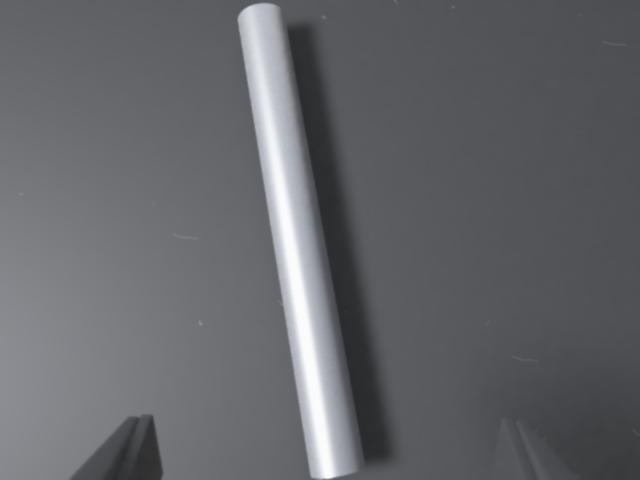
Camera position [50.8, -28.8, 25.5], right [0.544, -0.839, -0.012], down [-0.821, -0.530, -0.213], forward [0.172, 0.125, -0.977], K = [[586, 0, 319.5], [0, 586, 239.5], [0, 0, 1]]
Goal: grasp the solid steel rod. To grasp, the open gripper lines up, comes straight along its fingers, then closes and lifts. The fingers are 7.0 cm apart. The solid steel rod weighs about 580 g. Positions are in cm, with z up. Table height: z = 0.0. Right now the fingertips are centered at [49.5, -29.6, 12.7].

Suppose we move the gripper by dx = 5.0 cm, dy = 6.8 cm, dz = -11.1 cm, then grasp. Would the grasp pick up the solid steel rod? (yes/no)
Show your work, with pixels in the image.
Open fingertips: [173, 214] and [339, 215]
Their height above the table: 1.6 cm
Way in: clear.
The fingers overlap it by 1.4 cm from their tips.
Width at the pads: 2.2 cm
Once gripped, the pads press on it about 10° from head-on.
Weight: about 580 g
Center of mass: [296, 225]
The pads can hold that.
Answer: yes
